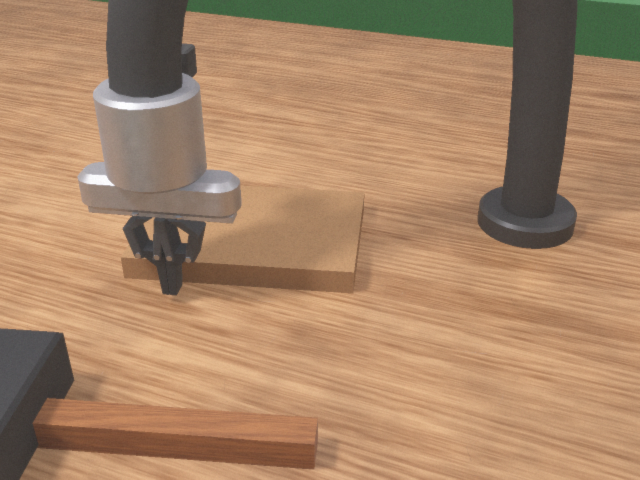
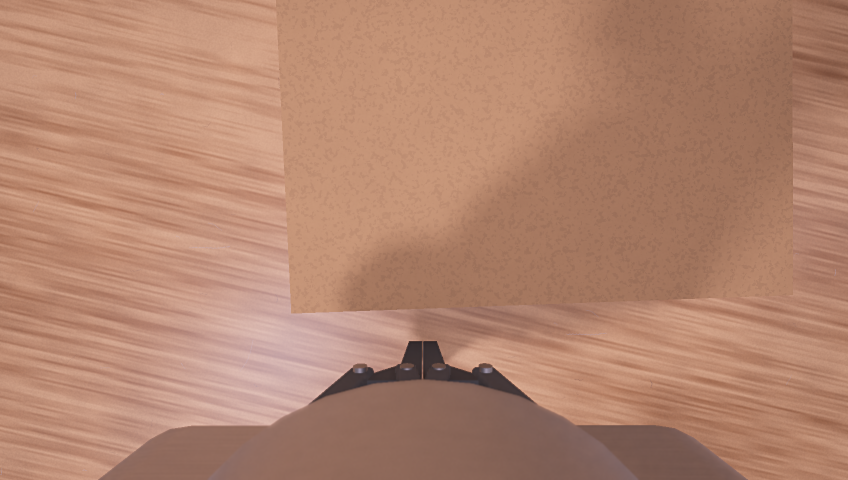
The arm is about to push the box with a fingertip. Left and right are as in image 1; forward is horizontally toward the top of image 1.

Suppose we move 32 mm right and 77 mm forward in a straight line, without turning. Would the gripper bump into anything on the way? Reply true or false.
true
